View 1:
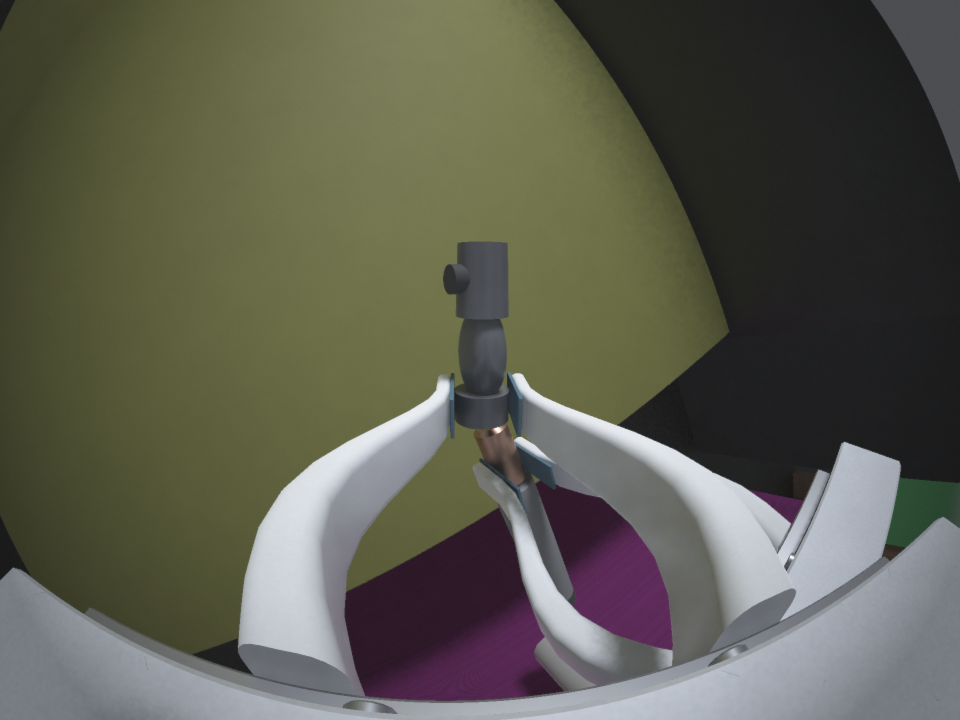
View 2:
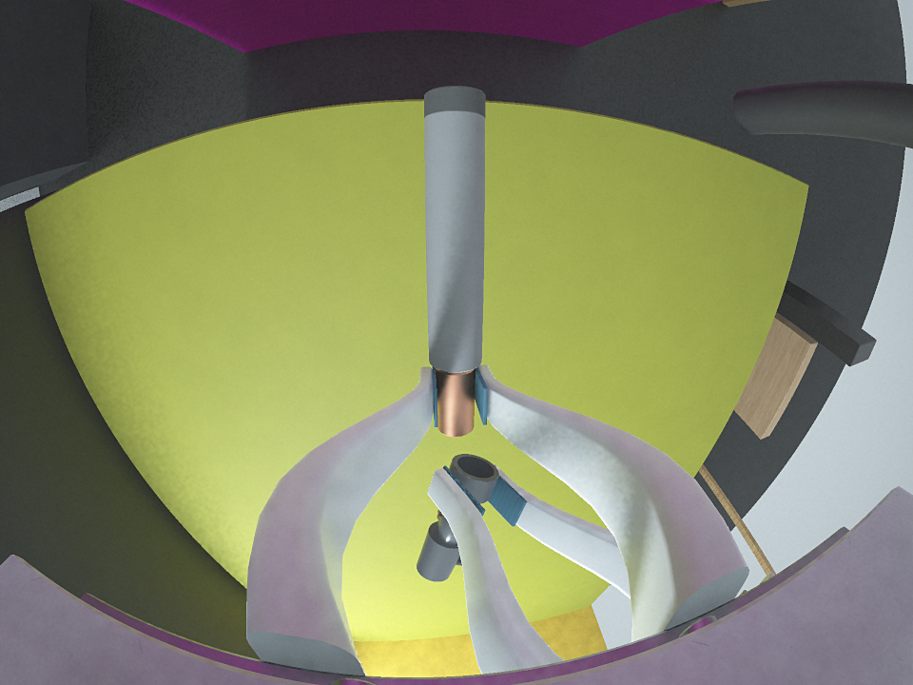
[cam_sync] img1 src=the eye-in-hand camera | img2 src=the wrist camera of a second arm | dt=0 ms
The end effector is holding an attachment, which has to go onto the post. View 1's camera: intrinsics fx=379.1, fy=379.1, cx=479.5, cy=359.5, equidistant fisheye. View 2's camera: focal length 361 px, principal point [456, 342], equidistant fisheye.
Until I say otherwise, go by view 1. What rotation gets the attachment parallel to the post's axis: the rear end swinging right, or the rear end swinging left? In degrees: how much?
20° left
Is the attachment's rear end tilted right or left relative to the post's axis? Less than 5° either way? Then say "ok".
Right
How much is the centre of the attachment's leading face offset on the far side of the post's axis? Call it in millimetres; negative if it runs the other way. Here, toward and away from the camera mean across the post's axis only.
-14.9
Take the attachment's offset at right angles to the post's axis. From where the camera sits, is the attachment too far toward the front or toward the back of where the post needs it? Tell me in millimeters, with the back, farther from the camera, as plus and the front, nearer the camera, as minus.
-14.9 mm
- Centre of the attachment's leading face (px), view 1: [481, 418]
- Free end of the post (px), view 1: [488, 424]
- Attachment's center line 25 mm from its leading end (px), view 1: [482, 354]
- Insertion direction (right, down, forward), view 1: [0.34, 0.91, 0.25]
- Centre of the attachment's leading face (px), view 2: [475, 466]
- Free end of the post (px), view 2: [455, 429]
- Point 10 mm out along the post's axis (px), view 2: [455, 448]
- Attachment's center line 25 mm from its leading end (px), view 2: [457, 512]
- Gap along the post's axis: 9.9 mm
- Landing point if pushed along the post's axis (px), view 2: [476, 448]
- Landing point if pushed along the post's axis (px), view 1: [490, 440]
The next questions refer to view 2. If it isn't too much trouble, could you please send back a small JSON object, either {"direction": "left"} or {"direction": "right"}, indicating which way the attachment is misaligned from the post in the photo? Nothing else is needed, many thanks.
{"direction": "right"}
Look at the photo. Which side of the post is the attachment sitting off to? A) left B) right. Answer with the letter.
B
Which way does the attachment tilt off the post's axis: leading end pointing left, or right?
Right
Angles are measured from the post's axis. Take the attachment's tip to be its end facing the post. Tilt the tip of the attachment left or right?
Left
